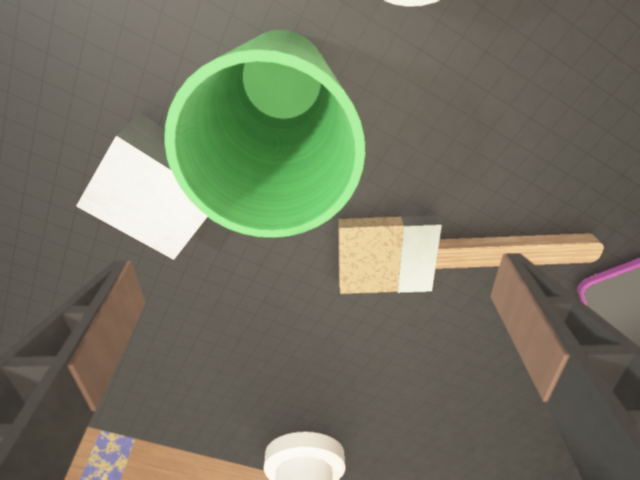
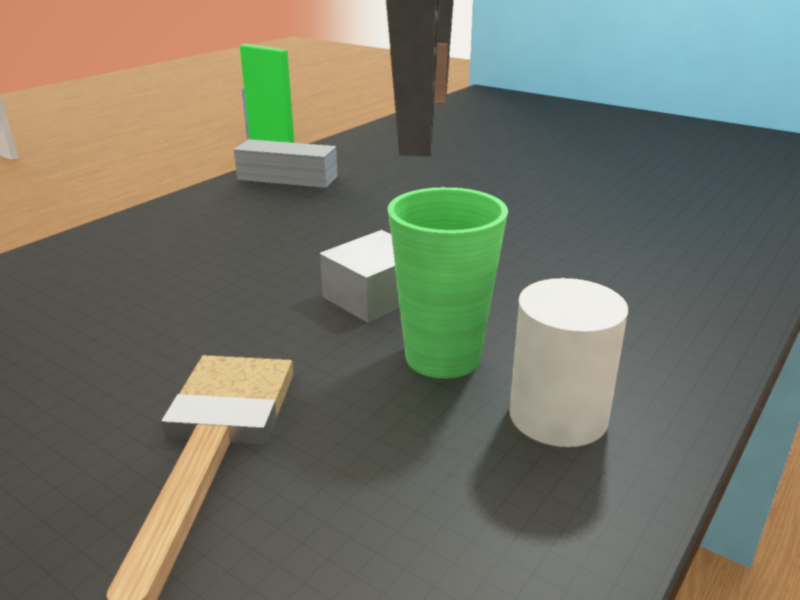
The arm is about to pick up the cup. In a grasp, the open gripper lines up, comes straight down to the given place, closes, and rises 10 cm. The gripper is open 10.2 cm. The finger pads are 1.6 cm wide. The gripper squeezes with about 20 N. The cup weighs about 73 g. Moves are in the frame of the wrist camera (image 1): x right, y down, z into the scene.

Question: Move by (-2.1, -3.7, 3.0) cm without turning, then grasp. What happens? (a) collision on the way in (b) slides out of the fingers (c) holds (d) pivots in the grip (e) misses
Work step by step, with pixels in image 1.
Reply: Open fingertips: (114, 170) and (401, 165)
Their height above the table: 12.2 cm
Way in: clear.
Between the pads: nothing. They close 1.1 cm short of it.
Answer: e

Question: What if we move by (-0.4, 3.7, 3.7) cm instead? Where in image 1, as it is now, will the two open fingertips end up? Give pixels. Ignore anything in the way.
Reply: (170, 372) and (444, 366)

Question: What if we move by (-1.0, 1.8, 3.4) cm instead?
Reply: (149, 322) and (429, 317)
